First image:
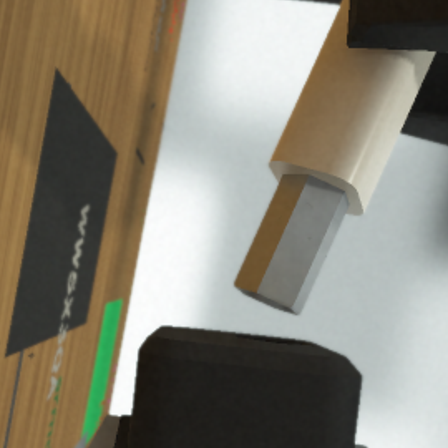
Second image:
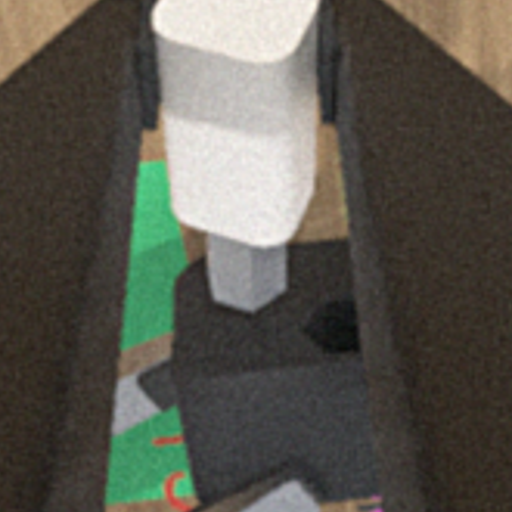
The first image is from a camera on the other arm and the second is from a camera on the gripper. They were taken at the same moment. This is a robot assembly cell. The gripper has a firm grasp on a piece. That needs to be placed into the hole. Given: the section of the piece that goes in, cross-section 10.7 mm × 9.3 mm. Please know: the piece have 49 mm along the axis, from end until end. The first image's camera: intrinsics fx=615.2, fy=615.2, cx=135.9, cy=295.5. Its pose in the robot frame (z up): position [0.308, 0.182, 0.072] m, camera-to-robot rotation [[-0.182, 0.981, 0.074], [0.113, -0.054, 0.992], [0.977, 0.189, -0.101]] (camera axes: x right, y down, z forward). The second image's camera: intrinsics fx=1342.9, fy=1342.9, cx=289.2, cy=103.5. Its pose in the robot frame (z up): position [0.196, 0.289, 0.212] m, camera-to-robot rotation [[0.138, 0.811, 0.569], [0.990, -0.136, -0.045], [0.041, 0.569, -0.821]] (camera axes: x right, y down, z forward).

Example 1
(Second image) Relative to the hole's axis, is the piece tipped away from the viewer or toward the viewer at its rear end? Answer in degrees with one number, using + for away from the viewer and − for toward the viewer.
-18
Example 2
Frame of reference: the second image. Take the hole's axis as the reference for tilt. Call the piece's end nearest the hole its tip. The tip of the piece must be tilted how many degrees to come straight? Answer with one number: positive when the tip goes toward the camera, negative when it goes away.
+18°
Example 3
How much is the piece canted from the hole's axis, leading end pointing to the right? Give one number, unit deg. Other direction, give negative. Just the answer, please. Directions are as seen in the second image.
-4
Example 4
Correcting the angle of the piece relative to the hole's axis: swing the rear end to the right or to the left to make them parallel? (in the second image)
left
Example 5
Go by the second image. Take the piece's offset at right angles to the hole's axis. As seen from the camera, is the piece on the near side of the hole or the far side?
far
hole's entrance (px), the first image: (272, 339)
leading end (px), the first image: (266, 301)
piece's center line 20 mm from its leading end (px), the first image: (322, 176)
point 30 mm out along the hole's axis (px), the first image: (291, 157)
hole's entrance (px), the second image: (348, 321)
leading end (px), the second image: (246, 278)
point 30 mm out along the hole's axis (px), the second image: (329, 123)
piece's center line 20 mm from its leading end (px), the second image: (243, 182)
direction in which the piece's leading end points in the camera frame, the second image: [0.00, 0.67, 0.74]
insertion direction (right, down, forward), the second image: [0.10, 0.86, 0.50]
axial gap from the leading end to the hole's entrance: 6.3 mm
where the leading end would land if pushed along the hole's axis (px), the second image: (252, 316)
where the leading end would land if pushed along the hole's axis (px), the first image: (261, 344)
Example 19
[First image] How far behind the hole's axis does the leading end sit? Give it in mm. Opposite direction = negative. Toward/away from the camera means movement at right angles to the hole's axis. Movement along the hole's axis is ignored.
-12.8
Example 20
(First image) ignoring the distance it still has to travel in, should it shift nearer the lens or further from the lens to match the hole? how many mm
further from the lens, 12.8 mm
